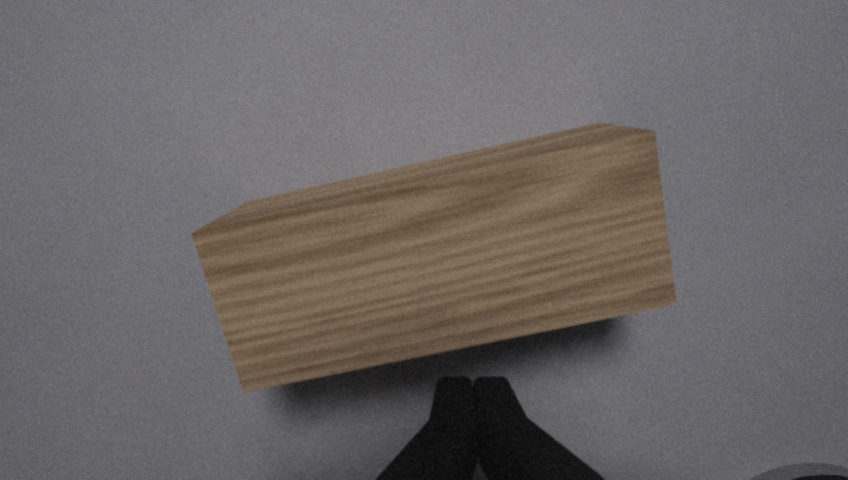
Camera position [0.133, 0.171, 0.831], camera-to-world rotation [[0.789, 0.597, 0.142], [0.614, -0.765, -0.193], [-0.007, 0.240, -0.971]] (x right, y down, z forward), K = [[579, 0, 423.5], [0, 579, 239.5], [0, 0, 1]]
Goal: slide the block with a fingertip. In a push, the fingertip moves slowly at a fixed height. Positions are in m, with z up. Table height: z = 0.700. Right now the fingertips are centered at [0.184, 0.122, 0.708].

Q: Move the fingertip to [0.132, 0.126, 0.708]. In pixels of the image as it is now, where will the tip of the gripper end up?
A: [300, 261]

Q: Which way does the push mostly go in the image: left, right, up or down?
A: left

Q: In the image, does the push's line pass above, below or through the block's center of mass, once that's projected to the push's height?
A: Below it

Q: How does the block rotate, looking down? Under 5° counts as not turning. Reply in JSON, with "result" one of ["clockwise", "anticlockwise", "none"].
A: {"result": "clockwise"}

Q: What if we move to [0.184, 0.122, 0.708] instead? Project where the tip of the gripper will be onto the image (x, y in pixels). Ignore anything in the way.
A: [472, 404]

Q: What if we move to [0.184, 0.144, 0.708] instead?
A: [529, 333]

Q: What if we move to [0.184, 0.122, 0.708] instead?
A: [470, 401]

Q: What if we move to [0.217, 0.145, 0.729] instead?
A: [679, 466]

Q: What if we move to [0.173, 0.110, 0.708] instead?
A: [401, 414]
